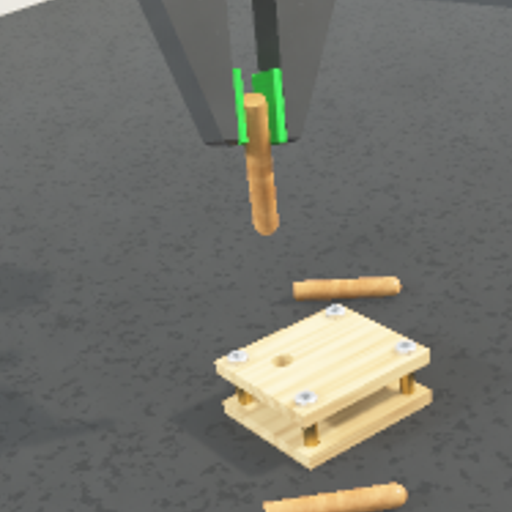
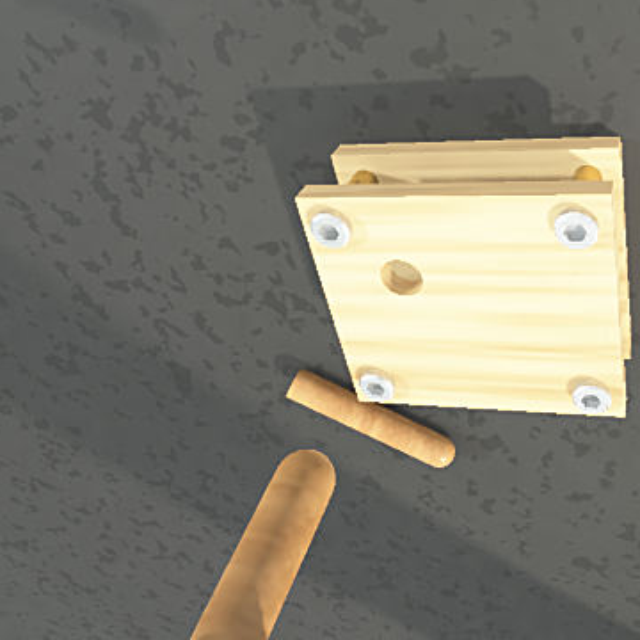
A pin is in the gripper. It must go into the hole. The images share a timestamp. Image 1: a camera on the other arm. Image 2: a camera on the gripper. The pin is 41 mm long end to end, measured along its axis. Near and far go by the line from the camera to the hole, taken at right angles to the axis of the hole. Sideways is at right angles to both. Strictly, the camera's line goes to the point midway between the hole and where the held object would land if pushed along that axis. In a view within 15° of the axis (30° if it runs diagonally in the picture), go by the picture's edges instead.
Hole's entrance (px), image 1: x=282, y=360
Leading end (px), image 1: x=266, y=232
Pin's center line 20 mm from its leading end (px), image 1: x=260, y=172
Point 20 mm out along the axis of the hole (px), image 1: x=274, y=304
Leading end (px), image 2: x=317, y=454
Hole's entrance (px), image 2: x=401, y=278
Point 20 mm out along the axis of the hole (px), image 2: x=359, y=357
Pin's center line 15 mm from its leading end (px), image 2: x=259, y=575
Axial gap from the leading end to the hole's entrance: 41.0 mm
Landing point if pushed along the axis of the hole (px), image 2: x=415, y=263
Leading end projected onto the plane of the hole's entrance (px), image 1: x=284, y=353
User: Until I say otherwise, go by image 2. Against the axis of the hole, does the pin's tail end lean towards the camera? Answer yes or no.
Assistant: No
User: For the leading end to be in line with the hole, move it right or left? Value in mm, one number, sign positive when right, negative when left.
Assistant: -1.0
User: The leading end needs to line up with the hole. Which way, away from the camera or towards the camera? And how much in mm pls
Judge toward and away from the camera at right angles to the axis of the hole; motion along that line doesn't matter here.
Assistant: 4.4 mm away
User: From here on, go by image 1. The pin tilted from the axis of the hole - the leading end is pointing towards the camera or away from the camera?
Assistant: Away
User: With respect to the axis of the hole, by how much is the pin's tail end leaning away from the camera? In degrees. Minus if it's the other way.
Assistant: -11
